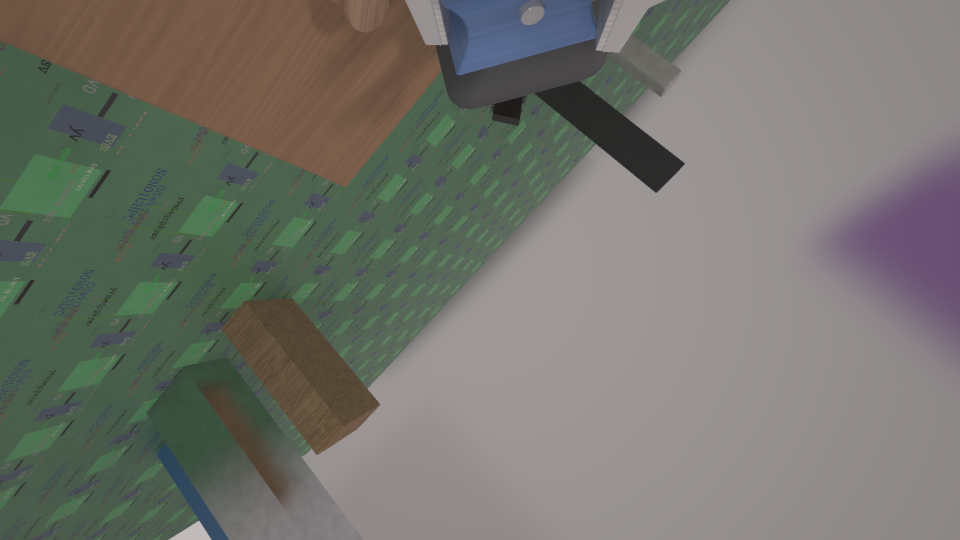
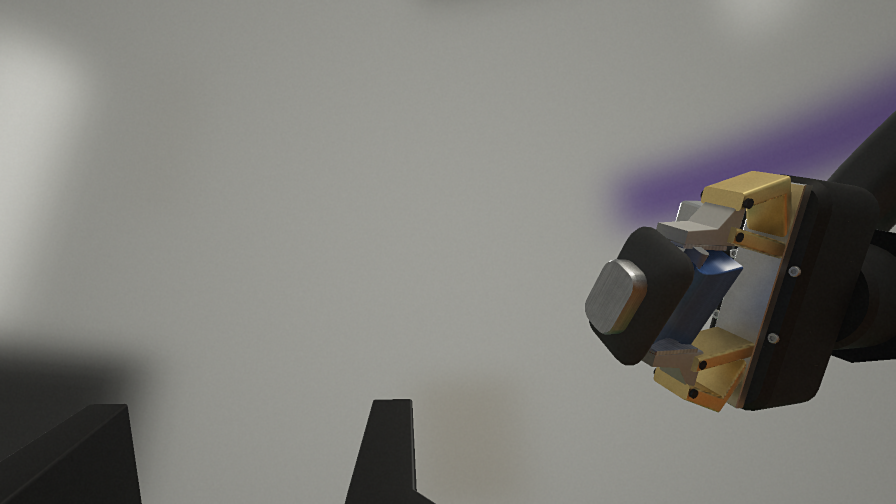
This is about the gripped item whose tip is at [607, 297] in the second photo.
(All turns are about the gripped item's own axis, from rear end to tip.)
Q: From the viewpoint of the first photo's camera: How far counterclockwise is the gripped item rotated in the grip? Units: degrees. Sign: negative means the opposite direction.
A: 18.6
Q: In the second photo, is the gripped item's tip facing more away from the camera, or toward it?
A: toward
